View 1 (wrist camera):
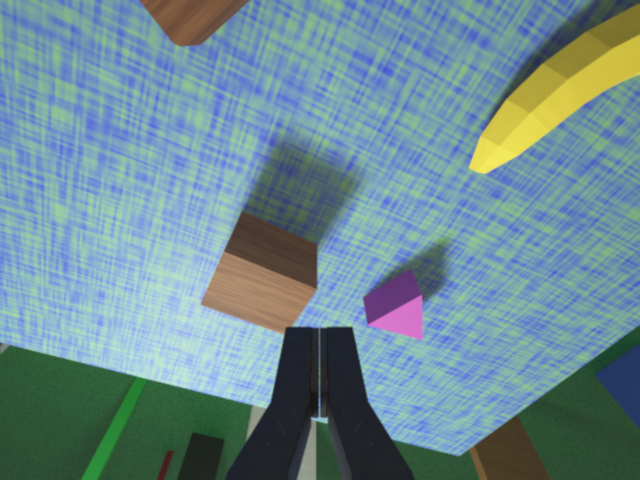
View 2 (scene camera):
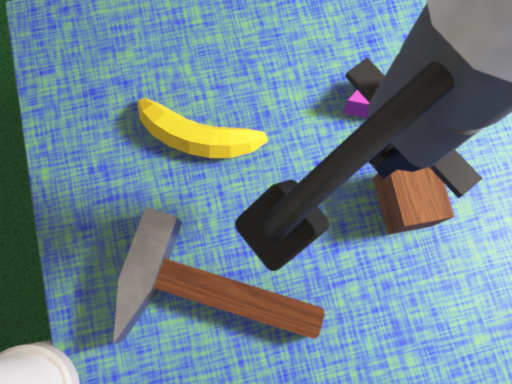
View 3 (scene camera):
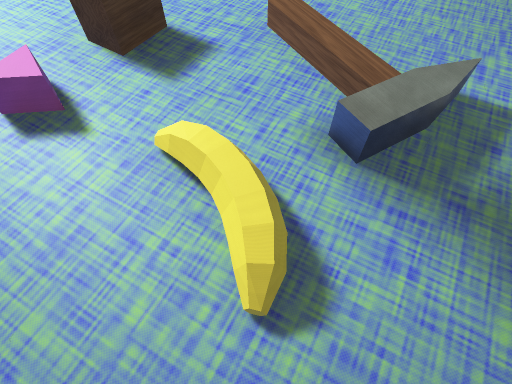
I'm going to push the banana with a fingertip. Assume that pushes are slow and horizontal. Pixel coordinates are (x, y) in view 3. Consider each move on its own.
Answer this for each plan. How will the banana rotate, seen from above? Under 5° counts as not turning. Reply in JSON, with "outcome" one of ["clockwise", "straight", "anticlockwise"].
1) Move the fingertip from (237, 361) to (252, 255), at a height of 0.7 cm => {"outcome": "anticlockwise"}
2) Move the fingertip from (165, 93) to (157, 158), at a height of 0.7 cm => {"outcome": "anticlockwise"}
